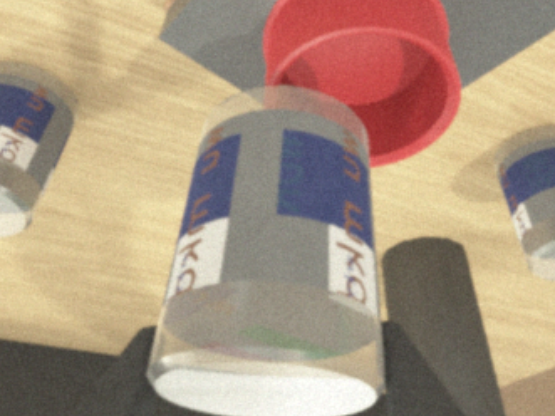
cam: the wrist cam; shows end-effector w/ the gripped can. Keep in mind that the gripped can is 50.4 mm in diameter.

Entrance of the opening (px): (361, 108)
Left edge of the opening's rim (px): (275, 111)
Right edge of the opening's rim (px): (448, 105)
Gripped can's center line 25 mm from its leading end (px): (280, 210)
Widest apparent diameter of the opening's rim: 174 px
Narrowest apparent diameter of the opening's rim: 124 px
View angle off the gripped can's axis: 50°
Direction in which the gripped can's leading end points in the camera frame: [0.03, -0.75, 0.66]
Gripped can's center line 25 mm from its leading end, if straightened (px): (282, 209)
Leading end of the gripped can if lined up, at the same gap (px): (363, 127)
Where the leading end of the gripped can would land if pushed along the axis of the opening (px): (286, 122)

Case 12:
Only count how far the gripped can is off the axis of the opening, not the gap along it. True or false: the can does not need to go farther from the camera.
True

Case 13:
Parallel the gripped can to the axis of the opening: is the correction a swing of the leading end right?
No

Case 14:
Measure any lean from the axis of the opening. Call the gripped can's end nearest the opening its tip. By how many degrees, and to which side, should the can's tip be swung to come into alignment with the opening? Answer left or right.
2 degrees, left
